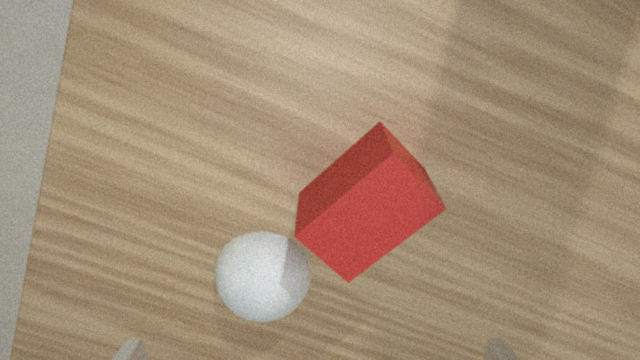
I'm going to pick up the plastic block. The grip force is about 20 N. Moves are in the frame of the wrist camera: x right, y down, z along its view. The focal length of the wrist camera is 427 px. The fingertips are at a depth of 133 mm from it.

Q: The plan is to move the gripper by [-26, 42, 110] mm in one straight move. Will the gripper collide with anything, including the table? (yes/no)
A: no
